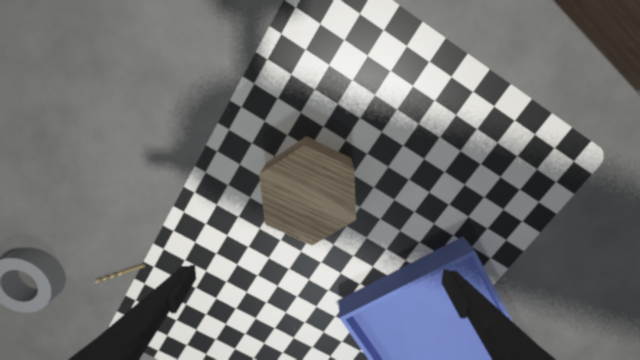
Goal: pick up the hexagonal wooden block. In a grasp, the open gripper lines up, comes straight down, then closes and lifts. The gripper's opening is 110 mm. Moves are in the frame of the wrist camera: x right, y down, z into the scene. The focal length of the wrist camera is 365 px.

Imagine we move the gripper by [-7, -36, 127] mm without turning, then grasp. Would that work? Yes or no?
Yes

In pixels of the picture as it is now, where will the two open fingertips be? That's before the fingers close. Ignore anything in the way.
[241, 186] and [380, 189]
